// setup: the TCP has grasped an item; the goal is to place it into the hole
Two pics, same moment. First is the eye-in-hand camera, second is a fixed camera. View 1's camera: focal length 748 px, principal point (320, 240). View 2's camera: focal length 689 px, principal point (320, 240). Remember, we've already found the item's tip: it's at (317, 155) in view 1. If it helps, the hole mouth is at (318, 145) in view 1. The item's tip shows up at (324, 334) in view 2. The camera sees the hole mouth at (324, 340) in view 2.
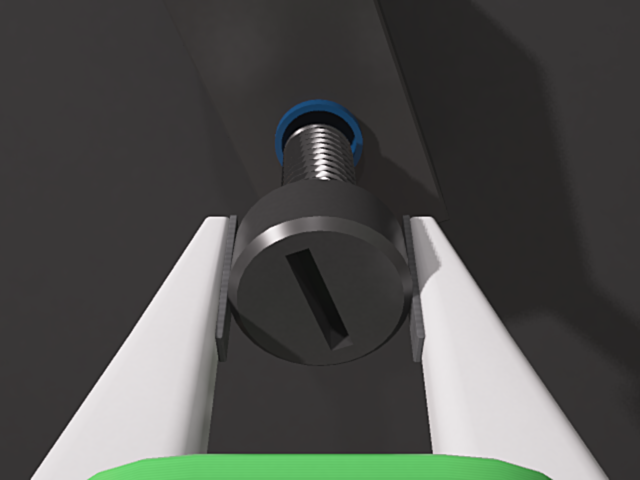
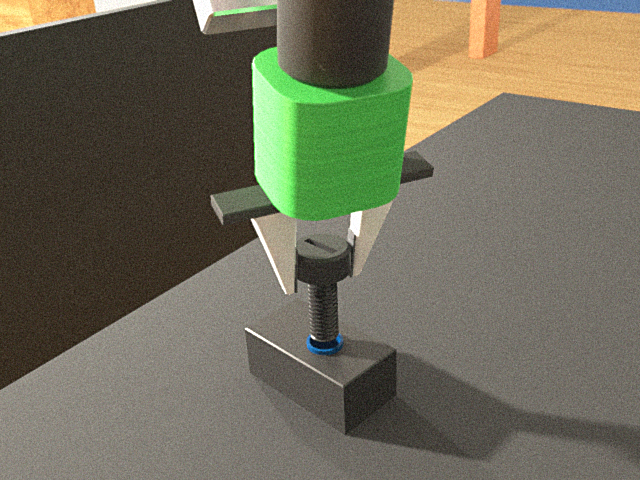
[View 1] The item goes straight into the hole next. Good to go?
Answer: Yes. It's lined up and straight, so guide it straight in.
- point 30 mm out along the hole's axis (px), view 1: (318, 211)
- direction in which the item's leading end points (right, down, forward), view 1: [-0.01, -0.53, 0.85]
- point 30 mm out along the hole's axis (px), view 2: (322, 293)
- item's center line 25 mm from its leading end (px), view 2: (322, 295)
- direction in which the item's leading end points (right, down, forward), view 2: [0.04, 0.88, 0.46]
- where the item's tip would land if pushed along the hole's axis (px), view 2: (324, 340)
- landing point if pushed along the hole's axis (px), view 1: (318, 147)
